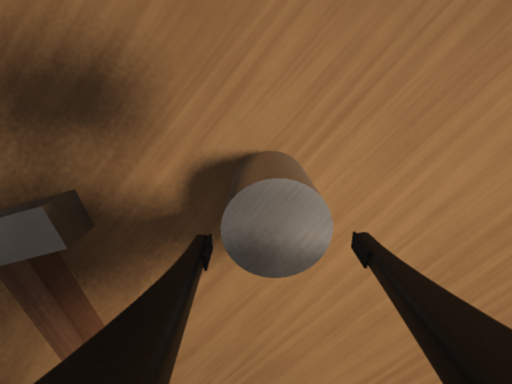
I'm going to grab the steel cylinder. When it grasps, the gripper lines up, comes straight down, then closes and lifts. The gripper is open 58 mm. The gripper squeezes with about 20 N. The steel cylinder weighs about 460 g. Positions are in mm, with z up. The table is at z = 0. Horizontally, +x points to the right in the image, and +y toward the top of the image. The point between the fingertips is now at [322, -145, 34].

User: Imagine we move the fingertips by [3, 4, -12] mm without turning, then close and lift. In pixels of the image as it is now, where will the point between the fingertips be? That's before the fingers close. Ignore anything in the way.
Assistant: [285, 220]

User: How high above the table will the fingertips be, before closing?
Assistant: 22 mm

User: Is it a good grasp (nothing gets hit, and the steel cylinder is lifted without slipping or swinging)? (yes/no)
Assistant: yes

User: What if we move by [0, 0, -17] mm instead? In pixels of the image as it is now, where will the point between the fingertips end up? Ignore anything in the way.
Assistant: [278, 222]
